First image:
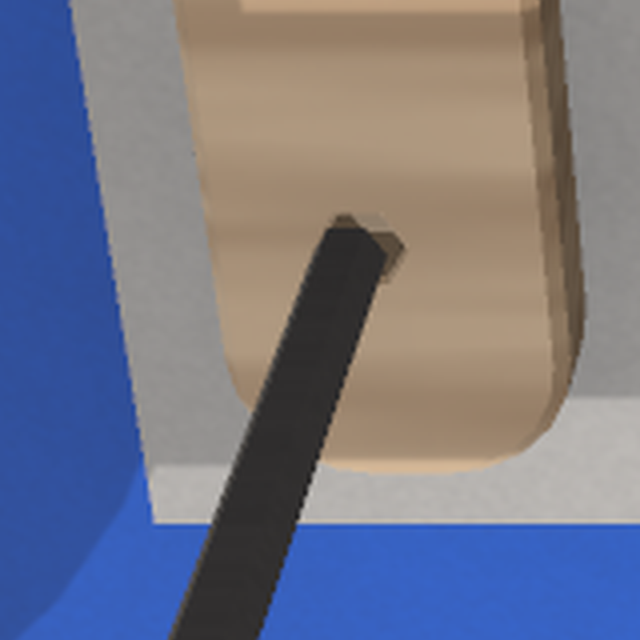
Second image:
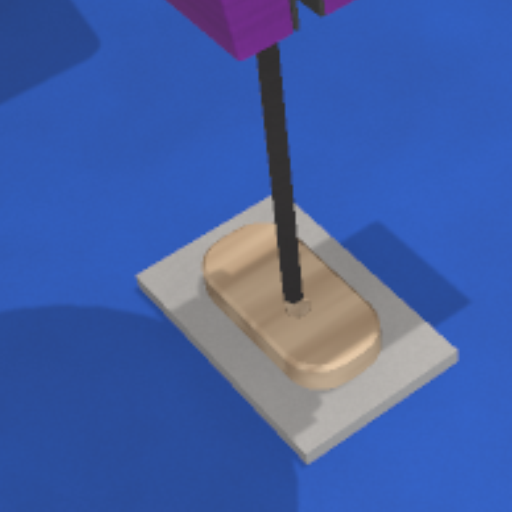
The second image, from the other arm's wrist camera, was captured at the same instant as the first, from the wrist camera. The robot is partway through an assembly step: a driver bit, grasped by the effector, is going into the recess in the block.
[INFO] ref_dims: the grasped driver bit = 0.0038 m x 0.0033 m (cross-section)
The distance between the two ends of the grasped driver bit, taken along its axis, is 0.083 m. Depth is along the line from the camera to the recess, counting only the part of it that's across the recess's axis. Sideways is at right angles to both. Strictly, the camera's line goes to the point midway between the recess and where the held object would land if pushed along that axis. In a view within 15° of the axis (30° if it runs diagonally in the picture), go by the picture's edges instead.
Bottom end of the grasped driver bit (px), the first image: (350, 253)
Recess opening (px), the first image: (361, 248)
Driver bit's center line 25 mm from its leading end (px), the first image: (234, 579)
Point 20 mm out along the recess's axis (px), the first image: (258, 491)
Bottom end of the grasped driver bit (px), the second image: (293, 296)
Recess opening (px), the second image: (297, 306)
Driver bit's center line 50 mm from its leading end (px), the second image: (269, 70)
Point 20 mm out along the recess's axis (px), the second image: (284, 226)
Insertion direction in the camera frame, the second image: [0.06, 0.68, 0.73]
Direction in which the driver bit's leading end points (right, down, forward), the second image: [0.02, 0.69, 0.72]
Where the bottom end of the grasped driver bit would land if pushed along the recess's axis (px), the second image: (294, 304)
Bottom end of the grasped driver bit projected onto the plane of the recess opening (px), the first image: (359, 233)
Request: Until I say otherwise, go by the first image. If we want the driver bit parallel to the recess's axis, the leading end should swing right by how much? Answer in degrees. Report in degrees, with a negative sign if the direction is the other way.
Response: 2.1
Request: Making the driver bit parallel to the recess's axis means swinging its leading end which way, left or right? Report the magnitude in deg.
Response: Right, 2.1 degrees
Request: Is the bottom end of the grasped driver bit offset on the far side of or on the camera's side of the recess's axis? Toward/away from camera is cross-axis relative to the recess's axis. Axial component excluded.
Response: Camera's side
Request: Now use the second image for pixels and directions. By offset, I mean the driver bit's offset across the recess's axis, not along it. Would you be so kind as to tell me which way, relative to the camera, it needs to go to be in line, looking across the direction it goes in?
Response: Toward the camera
